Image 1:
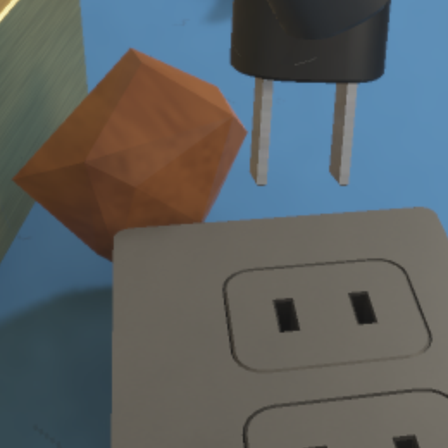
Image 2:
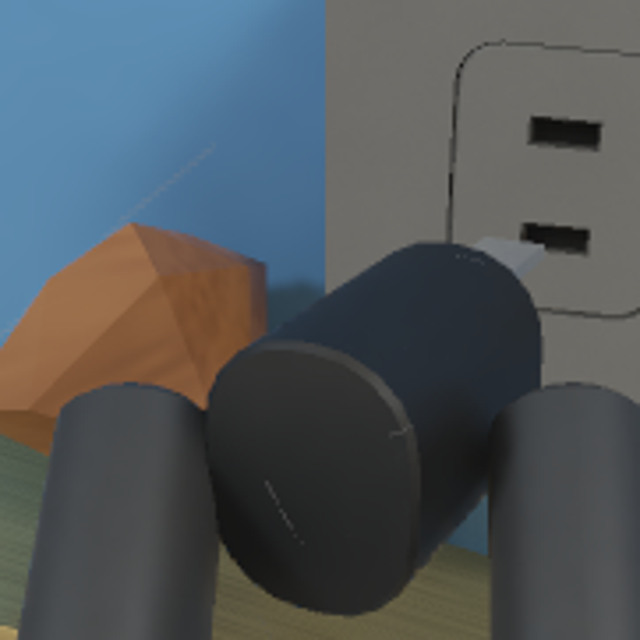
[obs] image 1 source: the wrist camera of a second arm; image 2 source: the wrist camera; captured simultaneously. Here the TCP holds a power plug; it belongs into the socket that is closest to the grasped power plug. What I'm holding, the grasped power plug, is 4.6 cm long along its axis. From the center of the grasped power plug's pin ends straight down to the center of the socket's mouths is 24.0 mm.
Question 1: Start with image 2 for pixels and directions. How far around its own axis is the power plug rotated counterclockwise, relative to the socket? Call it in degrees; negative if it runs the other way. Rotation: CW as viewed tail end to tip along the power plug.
3.1
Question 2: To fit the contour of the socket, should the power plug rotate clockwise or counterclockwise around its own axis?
Clockwise
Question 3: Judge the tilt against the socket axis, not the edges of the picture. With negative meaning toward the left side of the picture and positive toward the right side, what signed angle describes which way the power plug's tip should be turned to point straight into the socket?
-15.0°
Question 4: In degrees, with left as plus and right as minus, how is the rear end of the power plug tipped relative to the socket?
+15.0°
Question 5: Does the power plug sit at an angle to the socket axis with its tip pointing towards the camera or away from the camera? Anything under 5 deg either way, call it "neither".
neither
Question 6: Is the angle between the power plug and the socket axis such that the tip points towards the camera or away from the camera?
Away
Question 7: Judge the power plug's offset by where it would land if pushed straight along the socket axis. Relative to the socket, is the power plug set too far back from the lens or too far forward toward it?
Too far back from the lens, 4.8 mm.
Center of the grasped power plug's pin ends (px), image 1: (298,180)
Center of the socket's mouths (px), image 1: (324,311)
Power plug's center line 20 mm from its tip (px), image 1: (308,52)
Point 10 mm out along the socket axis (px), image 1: (326,262)
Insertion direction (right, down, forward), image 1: [-0.05, 0.87, 0.49]
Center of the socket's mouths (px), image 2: (559,187)
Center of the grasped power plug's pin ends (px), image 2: (513,306)
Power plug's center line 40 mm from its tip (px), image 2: (343,454)
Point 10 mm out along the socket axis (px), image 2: (553,219)
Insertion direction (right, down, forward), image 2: [0.13, -0.53, 0.84]
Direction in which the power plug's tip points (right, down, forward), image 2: [0.36, -0.41, 0.84]
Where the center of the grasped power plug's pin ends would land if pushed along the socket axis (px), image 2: (533,221)
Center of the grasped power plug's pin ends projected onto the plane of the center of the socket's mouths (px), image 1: (295,303)
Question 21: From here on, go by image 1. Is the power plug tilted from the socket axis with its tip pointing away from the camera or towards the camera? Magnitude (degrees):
Towards, 15.2 deg
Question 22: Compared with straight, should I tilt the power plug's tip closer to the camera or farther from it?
Farther from the camera.
